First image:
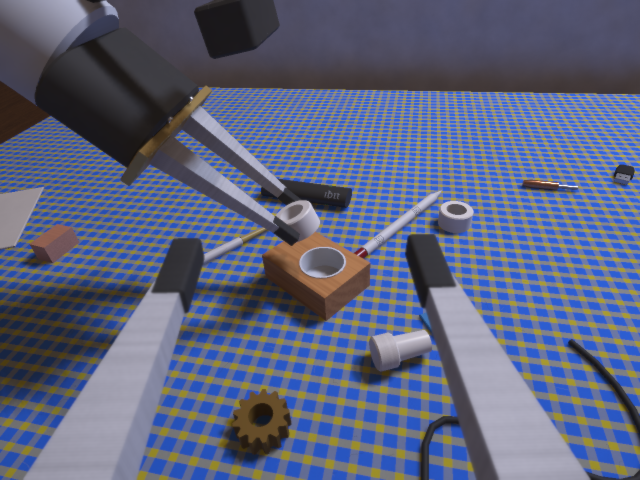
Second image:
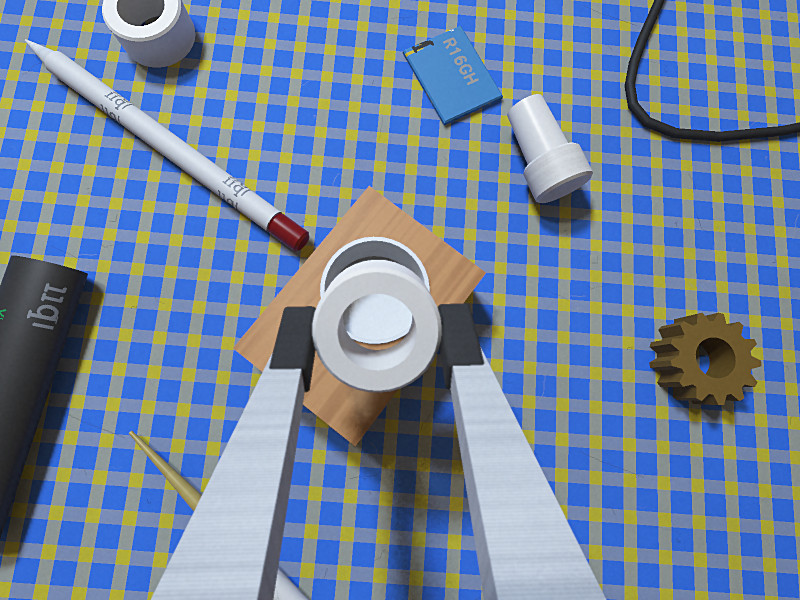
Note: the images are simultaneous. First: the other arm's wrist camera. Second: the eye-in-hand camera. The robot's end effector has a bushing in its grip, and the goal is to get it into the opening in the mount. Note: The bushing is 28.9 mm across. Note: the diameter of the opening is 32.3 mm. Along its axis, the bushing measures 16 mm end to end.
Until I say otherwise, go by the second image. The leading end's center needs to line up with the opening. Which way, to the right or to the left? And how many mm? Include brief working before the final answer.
Leading end at (377, 316), opening at (375, 289)
Gap along the axis ≈ 30.3 mm
Pushed straight in, it lands at (376, 331)
Its miss has a component of 2.1 px to the right
Scale that way ≈ 3.16 px/mm
Offset = 2.1 / 3.16 = 0.7 mm
So: left, 0.7 mm
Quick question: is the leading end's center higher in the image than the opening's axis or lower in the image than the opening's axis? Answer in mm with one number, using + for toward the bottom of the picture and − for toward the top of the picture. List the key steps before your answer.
Leading end at (377, 316), opening at (375, 289)
Gap along the axis ≈ 30.3 mm
Pushed straight in, it lands at (376, 331)
Its miss has a component of 42.0 px toward the bottom of the picture
Scale that way ≈ 3.11 px/mm
Offset = 42.0 / 3.11 = 13.5 mm
So: 13.5
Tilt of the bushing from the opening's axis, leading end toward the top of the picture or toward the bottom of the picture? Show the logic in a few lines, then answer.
Leading end at (377, 316)
10 mm back along its center line: (377, 326)
If it were straight, that would be at (377, 310)
The difference has a component of 15.8 px toward the bottom of the picture
At about 4.25 px/mm, that's 15.8 / 4.25 = 3.7 mm
Its top leans asin(3.7 / 10) = 22° that way, so its leading end points toward the top of the picture
So: up
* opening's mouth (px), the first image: (322, 261)
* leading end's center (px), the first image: (301, 229)
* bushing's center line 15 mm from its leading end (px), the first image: (291, 212)
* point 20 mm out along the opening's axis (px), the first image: (321, 240)
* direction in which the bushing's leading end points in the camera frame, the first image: [0.42, 0.75, 0.50]
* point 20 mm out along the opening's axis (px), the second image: (375, 274)
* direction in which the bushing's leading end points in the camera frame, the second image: [-0.02, -0.20, 0.98]
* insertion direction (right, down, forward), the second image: [-0.04, 0.18, 0.98]
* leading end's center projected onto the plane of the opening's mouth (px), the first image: (304, 261)
